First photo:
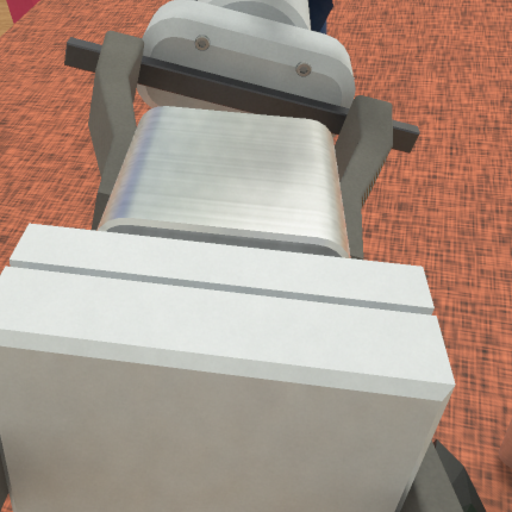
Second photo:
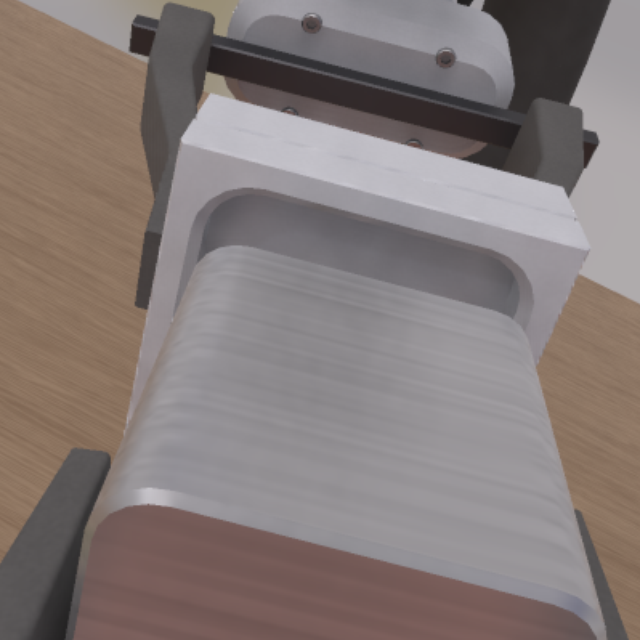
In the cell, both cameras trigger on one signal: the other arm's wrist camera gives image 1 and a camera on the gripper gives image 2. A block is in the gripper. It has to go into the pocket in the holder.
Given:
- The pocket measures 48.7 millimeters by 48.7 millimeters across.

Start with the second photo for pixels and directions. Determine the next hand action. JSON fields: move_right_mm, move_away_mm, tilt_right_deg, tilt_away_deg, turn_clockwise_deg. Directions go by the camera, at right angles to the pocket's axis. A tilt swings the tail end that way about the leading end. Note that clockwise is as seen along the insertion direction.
{"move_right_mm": -0.2, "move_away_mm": 0.0, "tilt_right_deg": 0, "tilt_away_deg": 0, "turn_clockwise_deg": 0}
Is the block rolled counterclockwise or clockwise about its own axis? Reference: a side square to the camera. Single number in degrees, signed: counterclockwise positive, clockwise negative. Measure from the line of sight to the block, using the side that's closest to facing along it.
-10.3
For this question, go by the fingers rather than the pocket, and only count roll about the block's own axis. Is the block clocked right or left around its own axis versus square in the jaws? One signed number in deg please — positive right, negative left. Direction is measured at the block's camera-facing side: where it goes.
9.9
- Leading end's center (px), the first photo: [213, 325]
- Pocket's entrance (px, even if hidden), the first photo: [209, 373]
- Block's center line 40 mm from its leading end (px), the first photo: [227, 209]
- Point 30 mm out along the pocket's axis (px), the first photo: [222, 267]
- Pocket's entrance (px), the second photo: [332, 363]
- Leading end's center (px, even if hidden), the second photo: [328, 411]
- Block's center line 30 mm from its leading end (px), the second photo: [312, 576]
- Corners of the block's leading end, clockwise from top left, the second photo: [206, 238], [535, 324], [430, 558], [152, 486]
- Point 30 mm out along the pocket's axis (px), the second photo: [317, 500]
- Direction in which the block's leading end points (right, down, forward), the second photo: [0.10, -0.44, 0.89]
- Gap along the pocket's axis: 12 mm
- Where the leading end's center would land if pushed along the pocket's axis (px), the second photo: [333, 364]
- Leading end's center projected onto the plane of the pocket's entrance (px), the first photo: [208, 373]
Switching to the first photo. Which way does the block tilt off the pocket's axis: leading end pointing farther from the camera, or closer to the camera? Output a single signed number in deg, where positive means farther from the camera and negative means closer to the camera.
0.0
